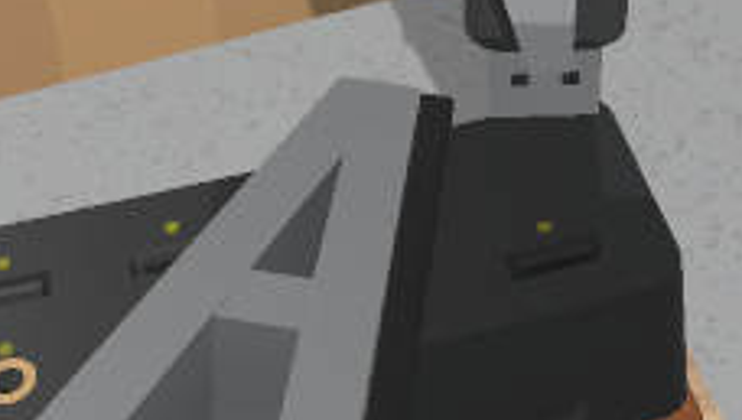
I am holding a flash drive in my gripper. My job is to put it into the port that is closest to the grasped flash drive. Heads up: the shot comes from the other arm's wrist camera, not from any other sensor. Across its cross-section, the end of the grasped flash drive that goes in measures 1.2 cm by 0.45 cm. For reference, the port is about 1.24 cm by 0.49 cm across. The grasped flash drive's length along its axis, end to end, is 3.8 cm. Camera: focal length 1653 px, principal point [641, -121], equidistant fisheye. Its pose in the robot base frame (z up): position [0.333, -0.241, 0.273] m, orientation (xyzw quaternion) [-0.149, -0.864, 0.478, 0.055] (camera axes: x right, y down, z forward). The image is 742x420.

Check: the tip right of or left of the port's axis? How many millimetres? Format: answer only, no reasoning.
Right, 0.5 mm
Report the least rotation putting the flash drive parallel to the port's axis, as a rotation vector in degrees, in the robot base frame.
[5, 4, 0]
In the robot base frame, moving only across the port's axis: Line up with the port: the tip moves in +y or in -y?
-y
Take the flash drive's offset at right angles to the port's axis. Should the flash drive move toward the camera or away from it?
away
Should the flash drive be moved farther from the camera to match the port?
Yes
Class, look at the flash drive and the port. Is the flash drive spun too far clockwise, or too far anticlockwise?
clockwise
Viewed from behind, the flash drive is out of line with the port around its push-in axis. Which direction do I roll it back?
Counterclockwise
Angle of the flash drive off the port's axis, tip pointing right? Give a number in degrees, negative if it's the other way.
-5
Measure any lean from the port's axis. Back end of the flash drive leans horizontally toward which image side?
Right
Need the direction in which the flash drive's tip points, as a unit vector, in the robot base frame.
[0.08, -0.09, -0.99]
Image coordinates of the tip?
[542, 103]
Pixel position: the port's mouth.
[556, 256]
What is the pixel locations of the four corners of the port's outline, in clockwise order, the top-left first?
[503, 254], [597, 231], [609, 256], [513, 281]
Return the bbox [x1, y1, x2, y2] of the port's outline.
[503, 231, 609, 281]
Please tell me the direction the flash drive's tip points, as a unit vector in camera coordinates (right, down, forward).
[-0.05, 0.81, 0.59]
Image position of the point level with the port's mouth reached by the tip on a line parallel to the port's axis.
[564, 291]
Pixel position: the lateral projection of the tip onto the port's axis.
[534, 68]
